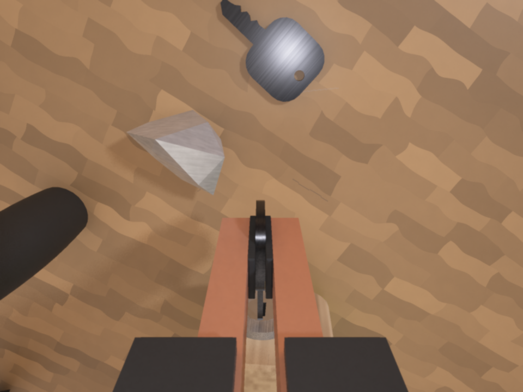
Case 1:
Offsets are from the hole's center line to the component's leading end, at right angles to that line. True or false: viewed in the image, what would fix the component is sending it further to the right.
True
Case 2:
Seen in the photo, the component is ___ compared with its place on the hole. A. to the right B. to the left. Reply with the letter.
B
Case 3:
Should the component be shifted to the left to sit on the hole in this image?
No
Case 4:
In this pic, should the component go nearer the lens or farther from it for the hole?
Farther
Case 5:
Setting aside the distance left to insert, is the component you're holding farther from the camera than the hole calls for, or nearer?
Nearer
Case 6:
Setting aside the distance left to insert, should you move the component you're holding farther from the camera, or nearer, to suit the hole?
Farther
